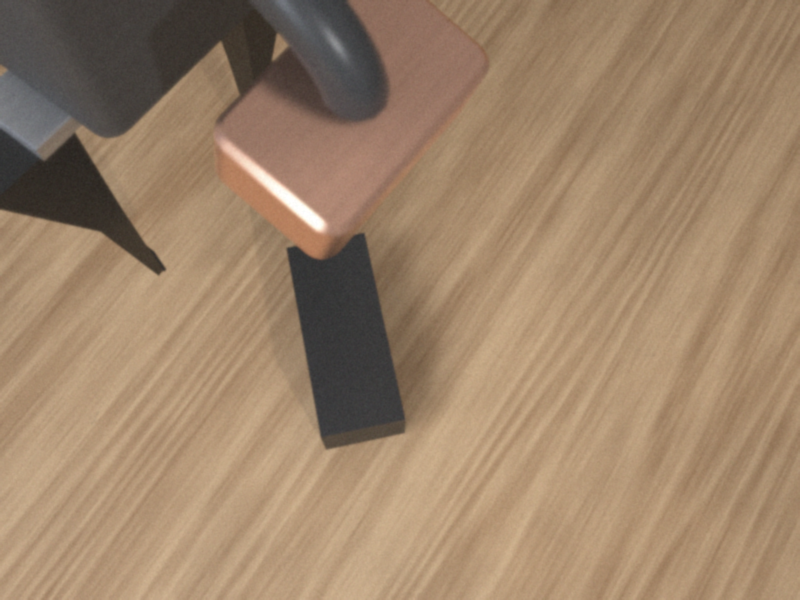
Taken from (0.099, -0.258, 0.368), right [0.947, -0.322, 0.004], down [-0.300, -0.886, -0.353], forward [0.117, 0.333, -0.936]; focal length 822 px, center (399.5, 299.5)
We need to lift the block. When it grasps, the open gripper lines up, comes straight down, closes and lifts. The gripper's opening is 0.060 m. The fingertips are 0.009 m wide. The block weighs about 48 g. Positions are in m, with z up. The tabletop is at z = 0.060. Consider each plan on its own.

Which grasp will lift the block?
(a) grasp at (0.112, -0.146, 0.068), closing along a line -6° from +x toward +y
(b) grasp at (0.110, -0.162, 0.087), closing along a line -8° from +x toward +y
(a)
